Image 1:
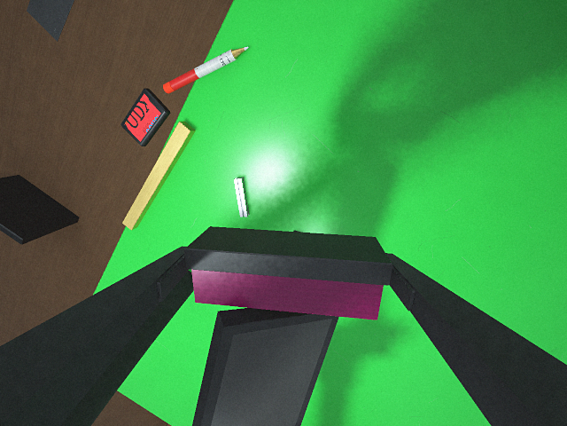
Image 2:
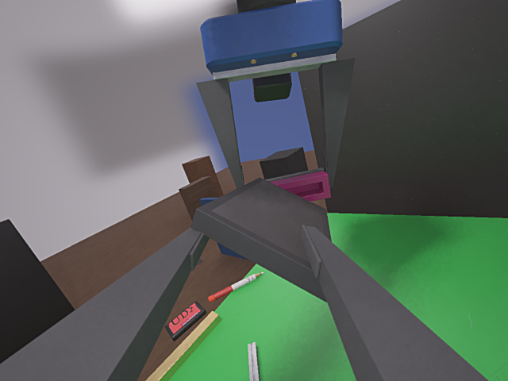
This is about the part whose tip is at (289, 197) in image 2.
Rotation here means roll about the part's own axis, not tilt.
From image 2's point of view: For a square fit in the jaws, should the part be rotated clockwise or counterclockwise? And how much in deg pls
counterclockwise, 21°
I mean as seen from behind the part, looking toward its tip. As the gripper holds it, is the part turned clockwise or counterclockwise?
clockwise
